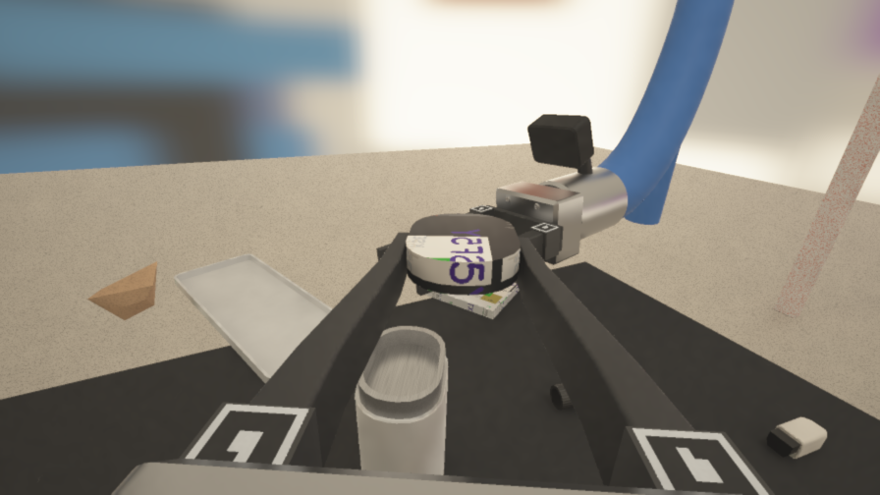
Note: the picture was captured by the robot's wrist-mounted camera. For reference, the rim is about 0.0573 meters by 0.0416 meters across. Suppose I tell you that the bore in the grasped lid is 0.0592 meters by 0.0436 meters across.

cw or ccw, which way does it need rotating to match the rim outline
cw
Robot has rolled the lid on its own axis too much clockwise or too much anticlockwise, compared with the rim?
anticlockwise
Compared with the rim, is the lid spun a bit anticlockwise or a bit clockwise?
anticlockwise
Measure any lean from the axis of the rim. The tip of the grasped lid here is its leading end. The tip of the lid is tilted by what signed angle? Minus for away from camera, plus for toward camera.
+3°
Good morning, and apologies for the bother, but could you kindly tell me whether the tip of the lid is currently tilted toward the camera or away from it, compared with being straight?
Toward
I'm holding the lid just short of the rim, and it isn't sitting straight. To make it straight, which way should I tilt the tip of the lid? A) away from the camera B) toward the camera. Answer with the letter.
A
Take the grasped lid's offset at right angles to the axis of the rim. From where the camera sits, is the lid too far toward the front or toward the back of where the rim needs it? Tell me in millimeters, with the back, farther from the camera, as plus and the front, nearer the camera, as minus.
-3.5 mm
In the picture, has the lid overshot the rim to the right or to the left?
It has overshot to the right.
